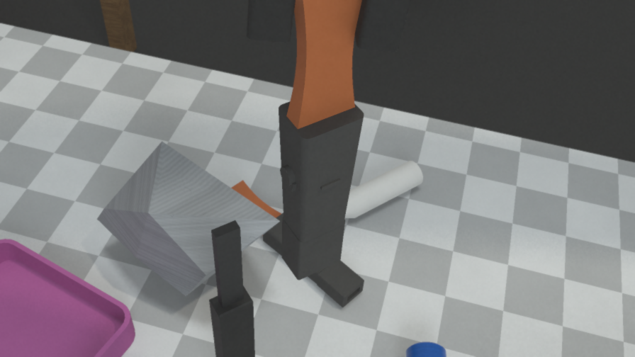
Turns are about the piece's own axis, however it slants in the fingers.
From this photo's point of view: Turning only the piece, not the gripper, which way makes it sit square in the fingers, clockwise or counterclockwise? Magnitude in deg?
clockwise, 28.7°

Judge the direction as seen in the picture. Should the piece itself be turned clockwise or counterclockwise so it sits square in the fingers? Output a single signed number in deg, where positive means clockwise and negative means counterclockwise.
28.7
